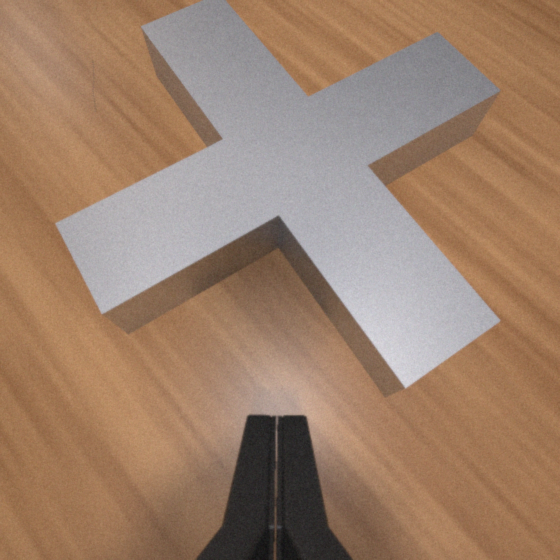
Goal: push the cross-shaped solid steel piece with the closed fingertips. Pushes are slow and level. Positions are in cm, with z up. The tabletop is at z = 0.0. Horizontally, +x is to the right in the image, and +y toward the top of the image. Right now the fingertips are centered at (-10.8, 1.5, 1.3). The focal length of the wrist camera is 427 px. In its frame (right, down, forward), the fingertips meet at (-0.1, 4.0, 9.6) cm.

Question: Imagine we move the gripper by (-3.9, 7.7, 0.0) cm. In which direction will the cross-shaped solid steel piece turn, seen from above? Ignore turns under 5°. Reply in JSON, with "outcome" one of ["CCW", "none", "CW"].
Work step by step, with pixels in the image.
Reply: The push goes from (276, 458) to (144, 169).
In the image, it goes mostly up.
The center of mass is at (293, 173). Projected to the push's height, it's at (293, 166).
The push's line passes left of the center of mass.
Pushing up, left of the center of mass, turns it clockwise.
Answer: {"outcome": "CW"}
